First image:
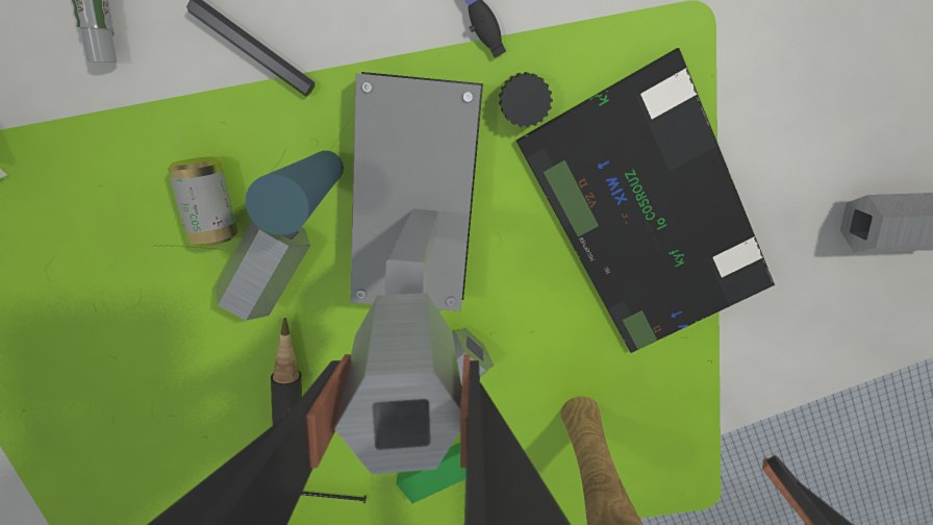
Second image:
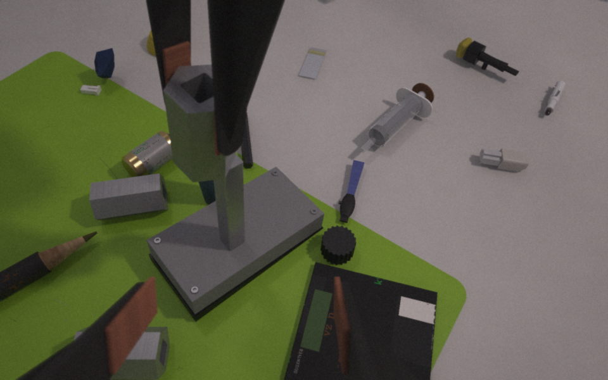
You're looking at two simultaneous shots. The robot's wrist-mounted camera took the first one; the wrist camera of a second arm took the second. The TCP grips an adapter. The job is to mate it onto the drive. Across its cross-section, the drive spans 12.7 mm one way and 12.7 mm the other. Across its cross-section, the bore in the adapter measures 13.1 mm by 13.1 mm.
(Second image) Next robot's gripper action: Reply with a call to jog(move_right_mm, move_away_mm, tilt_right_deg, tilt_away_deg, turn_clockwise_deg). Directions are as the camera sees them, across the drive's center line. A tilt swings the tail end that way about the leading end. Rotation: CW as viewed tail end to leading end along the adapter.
jog(11.2, 8.7, -3, 6, 5)
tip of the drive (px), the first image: (404,278)
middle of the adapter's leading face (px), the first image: (403,332)
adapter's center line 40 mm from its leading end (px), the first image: (402,403)
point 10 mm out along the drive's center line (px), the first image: (400,289)
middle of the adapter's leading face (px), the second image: (205,158)
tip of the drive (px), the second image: (227,160)
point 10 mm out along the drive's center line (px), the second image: (226,147)
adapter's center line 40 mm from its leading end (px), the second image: (202,102)
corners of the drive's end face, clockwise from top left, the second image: (210,158), (230,148), (243,162), (224,172)
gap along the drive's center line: 12 mm
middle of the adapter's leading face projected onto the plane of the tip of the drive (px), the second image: (206,174)
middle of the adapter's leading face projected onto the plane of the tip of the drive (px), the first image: (408,317)
